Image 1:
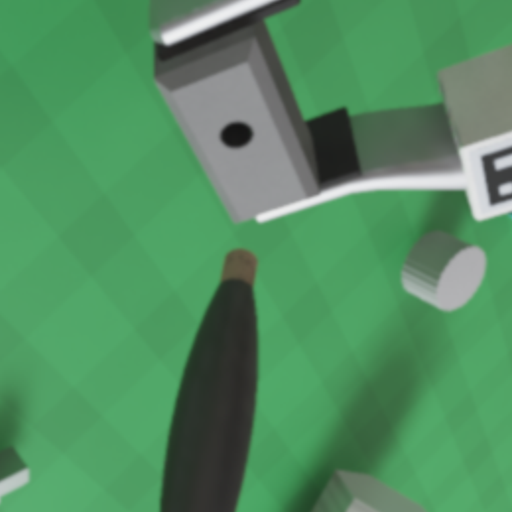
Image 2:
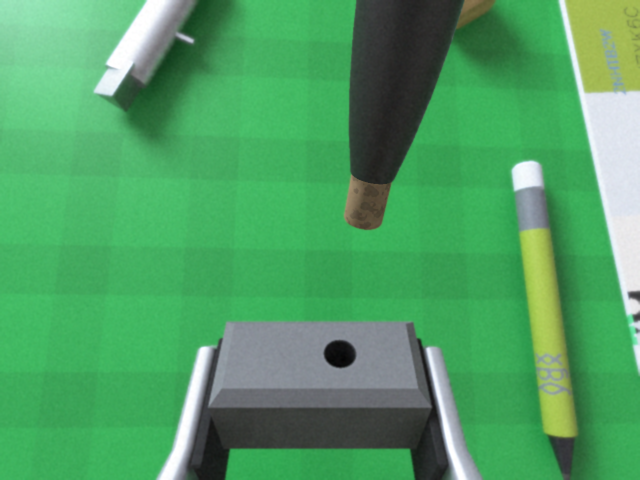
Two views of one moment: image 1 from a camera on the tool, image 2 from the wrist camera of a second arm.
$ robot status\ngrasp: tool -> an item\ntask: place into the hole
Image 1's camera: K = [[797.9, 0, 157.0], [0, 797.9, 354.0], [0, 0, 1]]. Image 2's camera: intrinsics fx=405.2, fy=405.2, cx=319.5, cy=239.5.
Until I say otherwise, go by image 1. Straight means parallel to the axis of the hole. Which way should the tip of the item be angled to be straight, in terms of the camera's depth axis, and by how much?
Toward the camera, 4.4°
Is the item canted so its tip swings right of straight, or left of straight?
Right
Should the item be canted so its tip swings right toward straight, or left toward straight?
Left
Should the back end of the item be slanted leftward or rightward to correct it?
It should be slanted rightward.
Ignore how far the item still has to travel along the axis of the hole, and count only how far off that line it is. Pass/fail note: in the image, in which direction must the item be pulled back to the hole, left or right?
Right
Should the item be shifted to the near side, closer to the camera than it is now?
No
